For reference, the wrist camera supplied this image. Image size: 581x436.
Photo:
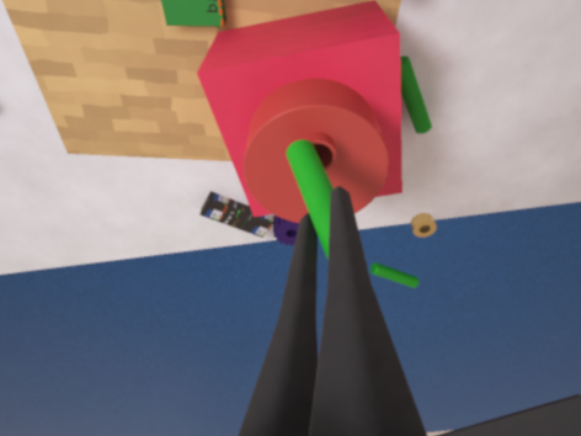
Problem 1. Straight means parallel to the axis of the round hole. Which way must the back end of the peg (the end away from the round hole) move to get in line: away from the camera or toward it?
Toward it
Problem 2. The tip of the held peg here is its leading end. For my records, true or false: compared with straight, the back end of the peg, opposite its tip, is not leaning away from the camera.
False
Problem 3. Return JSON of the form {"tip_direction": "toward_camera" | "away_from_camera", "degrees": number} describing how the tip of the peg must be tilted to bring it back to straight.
{"tip_direction": "away_from_camera", "degrees": 9}
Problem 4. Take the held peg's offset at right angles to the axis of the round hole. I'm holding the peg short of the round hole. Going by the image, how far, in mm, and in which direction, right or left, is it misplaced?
9.8 mm, left
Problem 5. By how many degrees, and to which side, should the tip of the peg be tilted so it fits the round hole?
15° to the right
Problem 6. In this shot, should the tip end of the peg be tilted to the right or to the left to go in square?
It should be tilted to the right.
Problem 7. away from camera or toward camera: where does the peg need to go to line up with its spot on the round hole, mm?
away from camera, 7.2 mm
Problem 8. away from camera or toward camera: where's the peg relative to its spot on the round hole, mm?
toward camera, 7.2 mm
